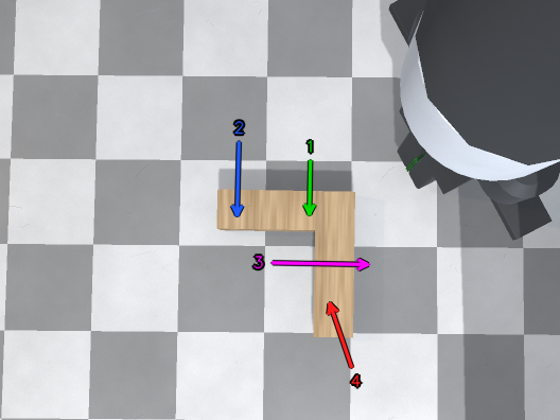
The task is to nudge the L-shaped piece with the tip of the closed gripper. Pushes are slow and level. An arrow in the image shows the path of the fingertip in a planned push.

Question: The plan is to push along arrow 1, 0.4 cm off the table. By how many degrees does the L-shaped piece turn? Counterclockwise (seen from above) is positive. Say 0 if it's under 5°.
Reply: 0
